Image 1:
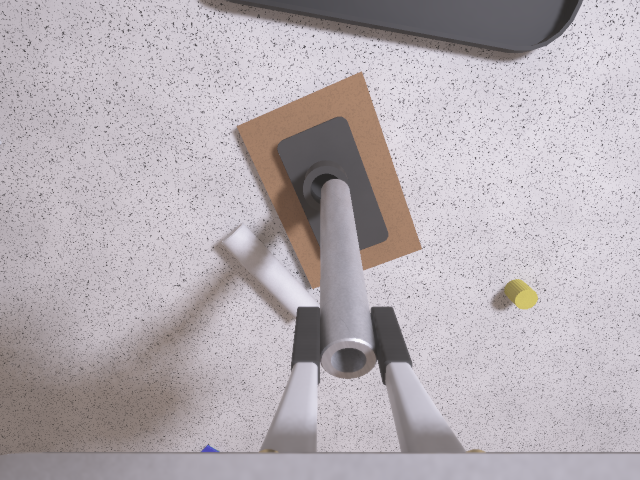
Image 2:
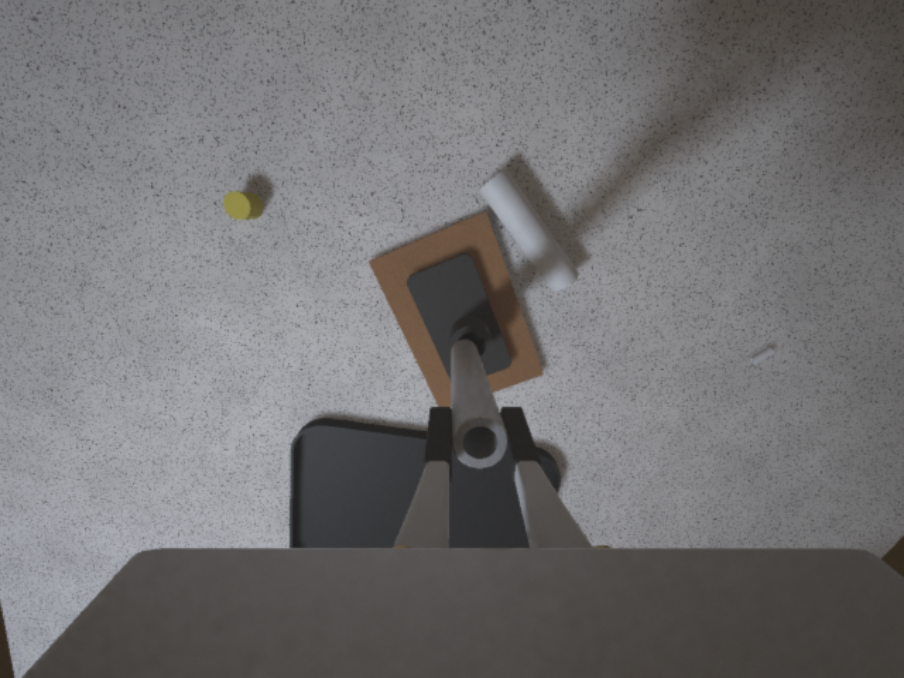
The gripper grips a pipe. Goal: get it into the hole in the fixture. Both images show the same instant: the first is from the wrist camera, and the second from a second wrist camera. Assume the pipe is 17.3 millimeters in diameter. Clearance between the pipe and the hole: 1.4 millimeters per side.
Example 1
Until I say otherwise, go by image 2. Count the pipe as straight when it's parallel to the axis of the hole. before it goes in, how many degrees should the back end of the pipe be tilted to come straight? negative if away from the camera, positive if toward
-9.7°

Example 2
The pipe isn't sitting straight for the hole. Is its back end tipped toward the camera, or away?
Toward

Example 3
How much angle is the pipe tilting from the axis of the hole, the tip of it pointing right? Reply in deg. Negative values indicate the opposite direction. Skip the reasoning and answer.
-1.4

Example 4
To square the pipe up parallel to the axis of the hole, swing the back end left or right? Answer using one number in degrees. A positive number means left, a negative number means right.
1.4
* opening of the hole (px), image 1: (326, 189)
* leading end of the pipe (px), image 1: (335, 192)
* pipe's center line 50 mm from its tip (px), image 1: (338, 233)
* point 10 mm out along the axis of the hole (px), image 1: (326, 193)
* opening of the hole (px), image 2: (471, 346)
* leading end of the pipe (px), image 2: (464, 352)
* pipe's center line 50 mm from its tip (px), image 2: (468, 373)
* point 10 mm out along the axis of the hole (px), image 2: (472, 351)
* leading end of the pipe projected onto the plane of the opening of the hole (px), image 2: (463, 346)
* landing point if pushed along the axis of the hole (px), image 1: (334, 188)

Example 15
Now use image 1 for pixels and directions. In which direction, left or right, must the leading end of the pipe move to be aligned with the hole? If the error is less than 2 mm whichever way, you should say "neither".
left

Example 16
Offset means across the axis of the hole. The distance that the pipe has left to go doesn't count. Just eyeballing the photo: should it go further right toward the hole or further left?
It should go further left.

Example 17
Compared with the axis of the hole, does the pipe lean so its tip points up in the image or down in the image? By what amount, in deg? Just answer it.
up, 9.7 degrees

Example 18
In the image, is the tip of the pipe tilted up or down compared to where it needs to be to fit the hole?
up
